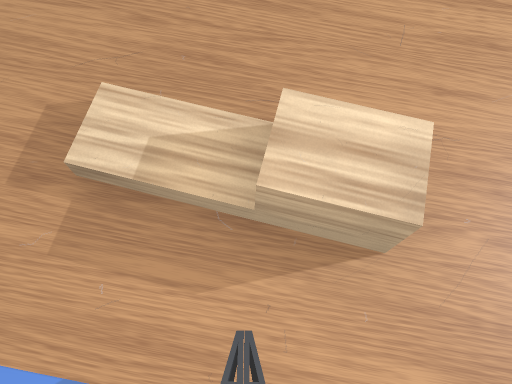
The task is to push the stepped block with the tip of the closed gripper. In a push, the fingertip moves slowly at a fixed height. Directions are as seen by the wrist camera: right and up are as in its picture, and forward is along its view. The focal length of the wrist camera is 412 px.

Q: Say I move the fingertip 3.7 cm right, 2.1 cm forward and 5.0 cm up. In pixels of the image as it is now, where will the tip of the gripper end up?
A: (339, 193)

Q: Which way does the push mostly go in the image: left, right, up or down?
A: up

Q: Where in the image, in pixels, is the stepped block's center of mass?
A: (280, 166)

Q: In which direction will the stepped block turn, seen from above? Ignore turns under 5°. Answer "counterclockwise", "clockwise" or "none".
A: counterclockwise

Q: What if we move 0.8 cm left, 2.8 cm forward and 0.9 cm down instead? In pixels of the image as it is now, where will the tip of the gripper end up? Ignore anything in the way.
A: (227, 335)

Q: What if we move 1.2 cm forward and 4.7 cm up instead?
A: (244, 200)

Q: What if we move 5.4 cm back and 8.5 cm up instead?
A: (236, 31)

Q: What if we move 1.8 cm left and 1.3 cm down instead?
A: (192, 376)
